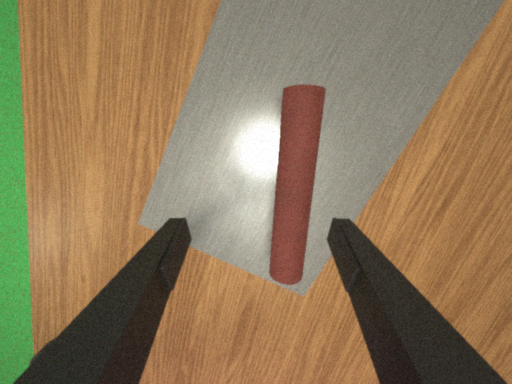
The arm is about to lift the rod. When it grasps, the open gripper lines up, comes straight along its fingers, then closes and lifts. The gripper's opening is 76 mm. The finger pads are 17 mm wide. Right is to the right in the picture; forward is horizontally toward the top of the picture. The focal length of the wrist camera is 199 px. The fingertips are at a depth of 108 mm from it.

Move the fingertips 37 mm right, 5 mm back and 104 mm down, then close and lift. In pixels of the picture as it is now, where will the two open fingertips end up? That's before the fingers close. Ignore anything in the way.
(258, 190) and (330, 190)

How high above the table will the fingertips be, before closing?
20 mm

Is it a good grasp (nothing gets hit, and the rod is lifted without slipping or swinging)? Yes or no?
Yes

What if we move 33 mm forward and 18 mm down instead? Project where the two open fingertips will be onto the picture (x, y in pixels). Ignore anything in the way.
(195, 163) and (324, 163)

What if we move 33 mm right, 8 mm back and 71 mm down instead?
(253, 202) and (338, 202)
